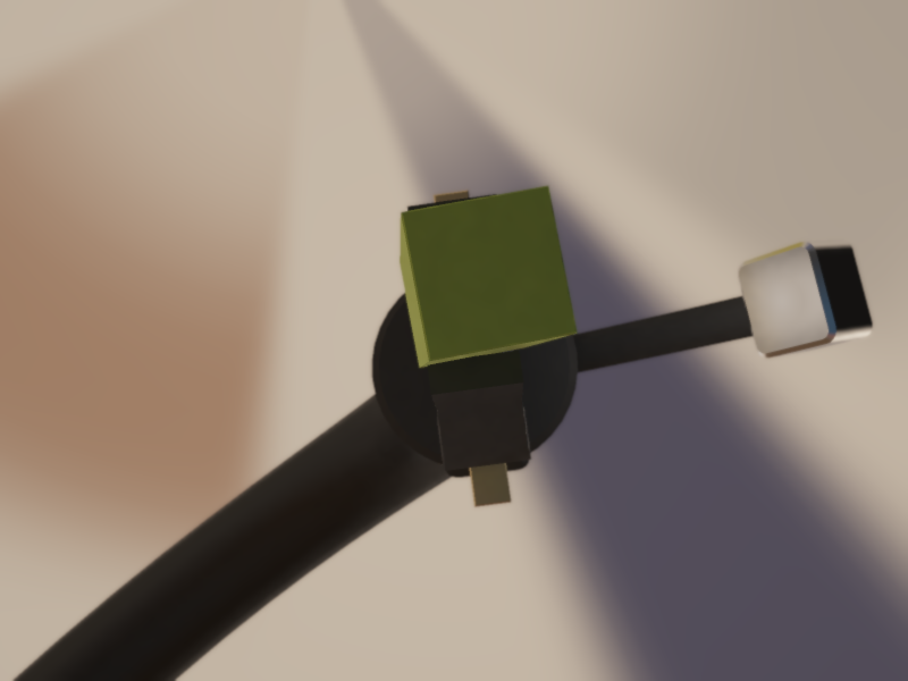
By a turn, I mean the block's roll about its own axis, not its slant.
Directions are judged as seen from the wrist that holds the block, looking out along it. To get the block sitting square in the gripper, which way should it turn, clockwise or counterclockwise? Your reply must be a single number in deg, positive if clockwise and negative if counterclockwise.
-4
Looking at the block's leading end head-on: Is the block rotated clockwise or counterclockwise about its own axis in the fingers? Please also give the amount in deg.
4° counterclockwise
